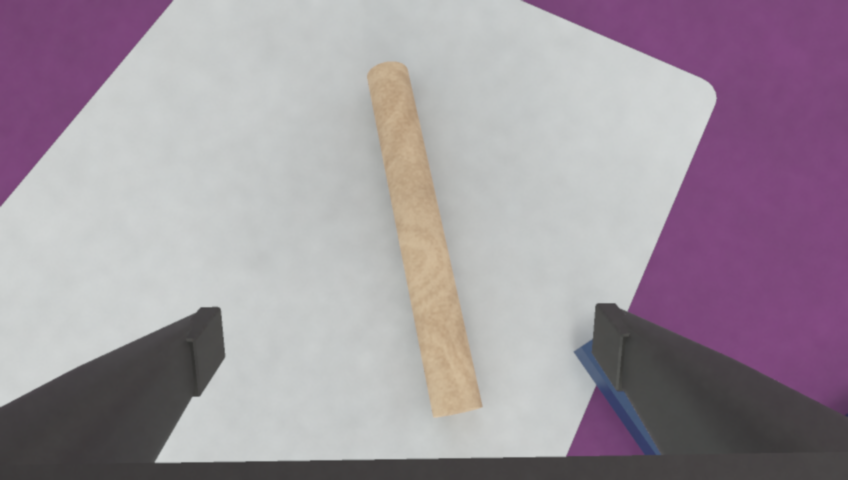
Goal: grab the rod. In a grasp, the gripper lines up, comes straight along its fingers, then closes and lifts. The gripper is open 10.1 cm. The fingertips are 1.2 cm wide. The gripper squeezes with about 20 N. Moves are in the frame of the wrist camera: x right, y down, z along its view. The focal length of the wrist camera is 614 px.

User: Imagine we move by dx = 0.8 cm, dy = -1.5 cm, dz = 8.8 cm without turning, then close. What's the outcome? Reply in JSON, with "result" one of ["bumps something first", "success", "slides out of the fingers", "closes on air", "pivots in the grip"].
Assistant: {"result": "slides out of the fingers"}
